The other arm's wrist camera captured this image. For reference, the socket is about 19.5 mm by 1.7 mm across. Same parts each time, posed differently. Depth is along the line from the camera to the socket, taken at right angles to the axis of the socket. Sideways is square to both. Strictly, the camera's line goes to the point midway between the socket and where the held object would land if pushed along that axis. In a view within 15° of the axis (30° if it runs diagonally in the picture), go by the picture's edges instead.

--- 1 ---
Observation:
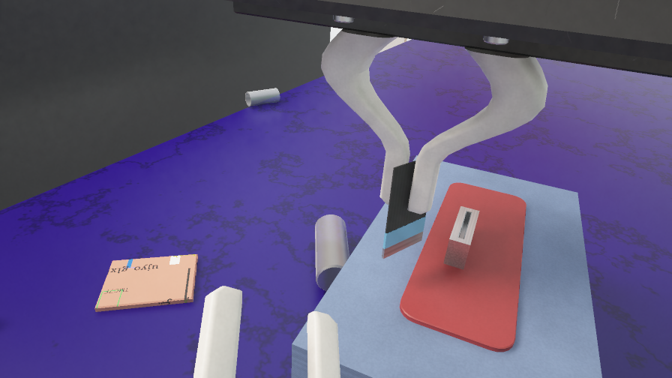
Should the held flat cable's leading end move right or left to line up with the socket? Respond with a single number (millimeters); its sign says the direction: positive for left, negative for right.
-20
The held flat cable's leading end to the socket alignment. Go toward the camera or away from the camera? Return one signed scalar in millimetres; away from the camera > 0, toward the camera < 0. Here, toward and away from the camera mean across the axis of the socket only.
25
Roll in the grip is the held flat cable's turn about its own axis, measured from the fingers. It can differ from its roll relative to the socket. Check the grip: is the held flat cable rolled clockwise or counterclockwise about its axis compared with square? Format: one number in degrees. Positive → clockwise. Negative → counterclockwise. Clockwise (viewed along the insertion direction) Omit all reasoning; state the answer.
27
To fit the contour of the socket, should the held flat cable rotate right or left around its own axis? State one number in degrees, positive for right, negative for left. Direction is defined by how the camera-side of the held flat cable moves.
28
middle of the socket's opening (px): [465, 224]
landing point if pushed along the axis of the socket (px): [402, 249]
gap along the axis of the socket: 0 mm

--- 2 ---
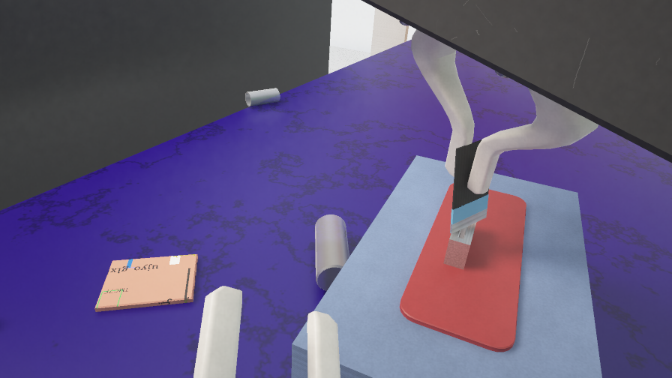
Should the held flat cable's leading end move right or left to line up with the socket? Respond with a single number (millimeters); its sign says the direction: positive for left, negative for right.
1
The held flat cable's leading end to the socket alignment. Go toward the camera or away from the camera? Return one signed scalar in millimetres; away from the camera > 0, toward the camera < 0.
1
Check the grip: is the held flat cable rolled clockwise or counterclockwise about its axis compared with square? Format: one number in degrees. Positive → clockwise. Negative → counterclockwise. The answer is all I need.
0
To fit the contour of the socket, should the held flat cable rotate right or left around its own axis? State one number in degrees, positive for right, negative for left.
33
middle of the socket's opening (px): [465, 224]
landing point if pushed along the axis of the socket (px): [468, 226]
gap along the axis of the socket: 1 mm

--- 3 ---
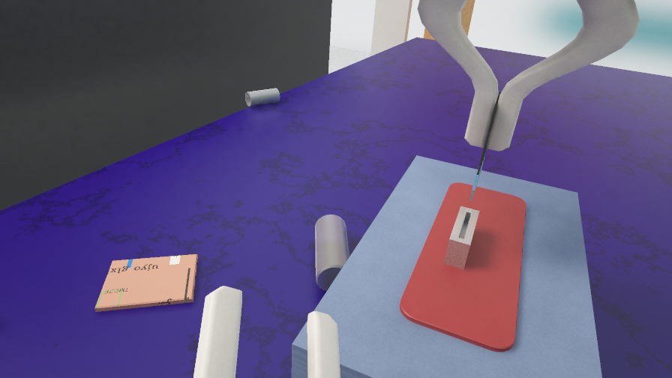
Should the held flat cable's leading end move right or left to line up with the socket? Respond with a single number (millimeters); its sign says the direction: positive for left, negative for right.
0
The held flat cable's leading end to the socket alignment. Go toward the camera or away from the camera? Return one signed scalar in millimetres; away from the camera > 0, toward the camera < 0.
0
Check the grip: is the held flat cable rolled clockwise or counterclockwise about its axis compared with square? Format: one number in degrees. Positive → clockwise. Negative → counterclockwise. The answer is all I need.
0
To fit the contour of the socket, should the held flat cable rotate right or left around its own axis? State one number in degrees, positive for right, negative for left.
0
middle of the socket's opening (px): [465, 224]
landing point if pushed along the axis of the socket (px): [465, 224]
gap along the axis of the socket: 16 mm

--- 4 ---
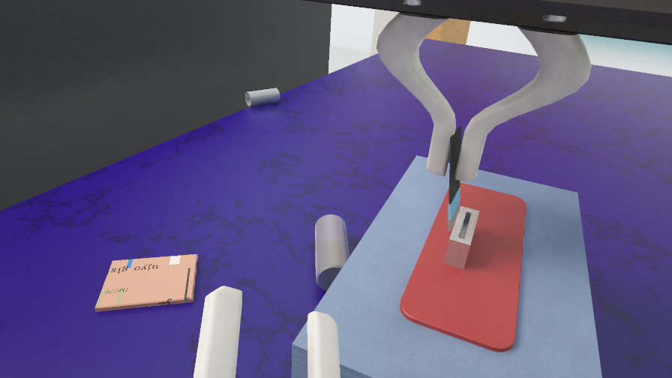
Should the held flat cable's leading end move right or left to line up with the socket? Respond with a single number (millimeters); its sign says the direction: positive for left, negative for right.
-4
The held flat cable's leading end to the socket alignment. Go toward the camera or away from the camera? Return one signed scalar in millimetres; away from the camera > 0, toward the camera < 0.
6
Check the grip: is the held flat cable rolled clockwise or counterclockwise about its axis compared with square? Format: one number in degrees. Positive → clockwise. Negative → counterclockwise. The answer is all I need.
2
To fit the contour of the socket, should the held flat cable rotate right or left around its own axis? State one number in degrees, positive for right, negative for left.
1
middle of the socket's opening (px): [465, 224]
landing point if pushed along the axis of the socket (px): [451, 228]
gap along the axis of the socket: 4 mm

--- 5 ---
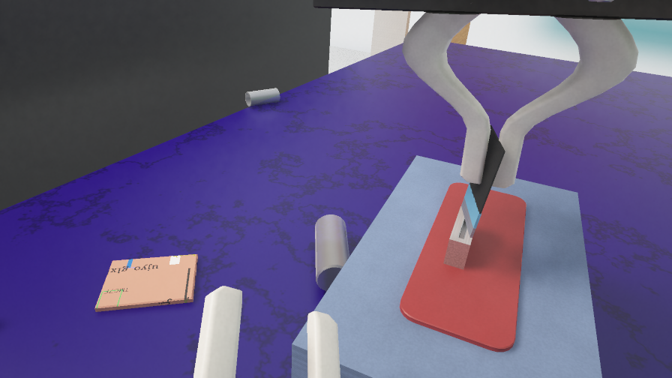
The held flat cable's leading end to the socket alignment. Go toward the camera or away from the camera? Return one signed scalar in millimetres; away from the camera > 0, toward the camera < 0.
9
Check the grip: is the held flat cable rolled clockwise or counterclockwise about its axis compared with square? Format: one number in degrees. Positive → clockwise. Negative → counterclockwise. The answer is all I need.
-18
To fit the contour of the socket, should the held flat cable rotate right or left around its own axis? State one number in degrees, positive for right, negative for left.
-19
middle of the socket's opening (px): [465, 224]
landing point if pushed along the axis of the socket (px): [462, 236]
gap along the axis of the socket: 7 mm

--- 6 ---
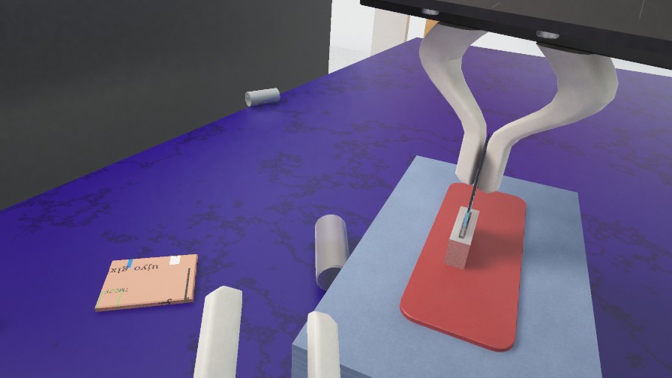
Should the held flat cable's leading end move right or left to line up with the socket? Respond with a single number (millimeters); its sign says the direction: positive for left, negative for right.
0
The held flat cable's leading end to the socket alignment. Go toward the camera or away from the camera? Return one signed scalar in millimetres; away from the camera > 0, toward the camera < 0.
0
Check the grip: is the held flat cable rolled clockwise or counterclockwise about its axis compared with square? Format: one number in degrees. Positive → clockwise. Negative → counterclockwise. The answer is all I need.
-24
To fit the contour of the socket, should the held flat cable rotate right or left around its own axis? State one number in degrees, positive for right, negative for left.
0
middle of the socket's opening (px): [465, 224]
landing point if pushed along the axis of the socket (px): [465, 223]
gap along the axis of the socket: 0 mm

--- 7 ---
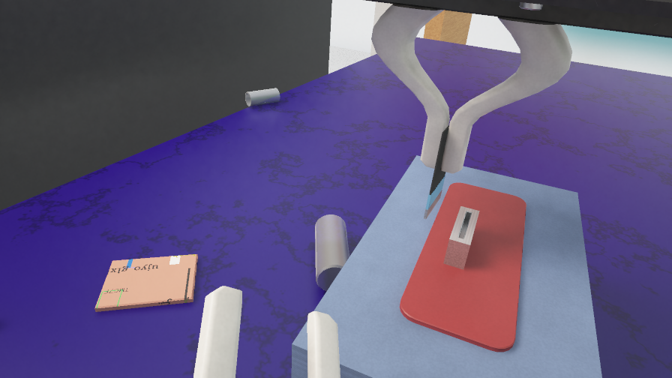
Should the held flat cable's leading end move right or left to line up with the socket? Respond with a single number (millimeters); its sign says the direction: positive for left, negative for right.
-13
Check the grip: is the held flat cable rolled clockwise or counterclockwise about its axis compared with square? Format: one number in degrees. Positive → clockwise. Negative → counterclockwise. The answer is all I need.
0
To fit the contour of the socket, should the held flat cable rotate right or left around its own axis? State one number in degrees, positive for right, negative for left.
5
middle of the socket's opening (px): [465, 224]
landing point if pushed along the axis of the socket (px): [429, 219]
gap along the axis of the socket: 5 mm
